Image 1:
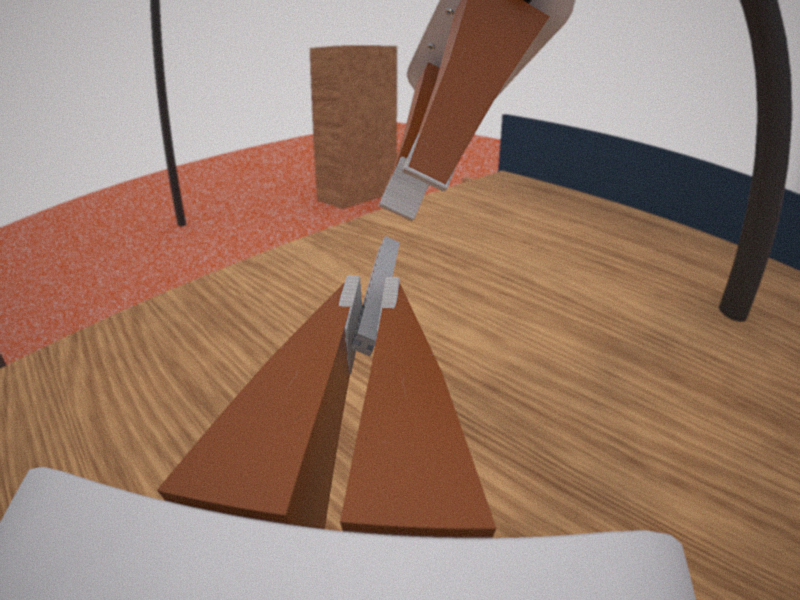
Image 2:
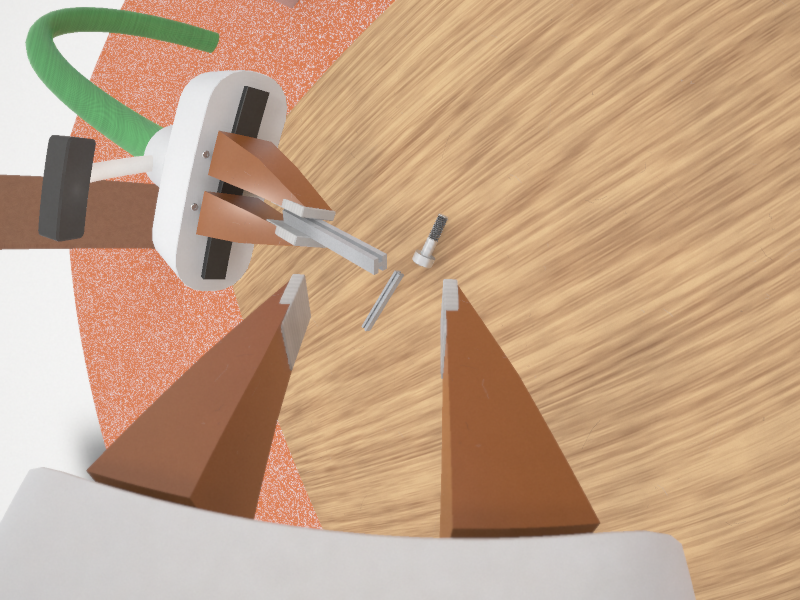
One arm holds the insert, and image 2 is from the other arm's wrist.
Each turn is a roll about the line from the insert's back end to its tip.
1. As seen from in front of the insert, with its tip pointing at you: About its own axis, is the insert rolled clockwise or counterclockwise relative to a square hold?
Counterclockwise
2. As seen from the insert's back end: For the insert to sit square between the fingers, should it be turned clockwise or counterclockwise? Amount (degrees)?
24.7 degrees counterclockwise
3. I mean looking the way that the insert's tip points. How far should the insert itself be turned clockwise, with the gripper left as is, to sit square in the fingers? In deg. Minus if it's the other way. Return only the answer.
-24.7
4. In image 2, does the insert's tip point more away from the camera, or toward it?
Toward
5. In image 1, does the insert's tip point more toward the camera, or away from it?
Away
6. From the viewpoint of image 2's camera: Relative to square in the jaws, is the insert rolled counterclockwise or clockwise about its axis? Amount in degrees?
24.7 degrees counterclockwise
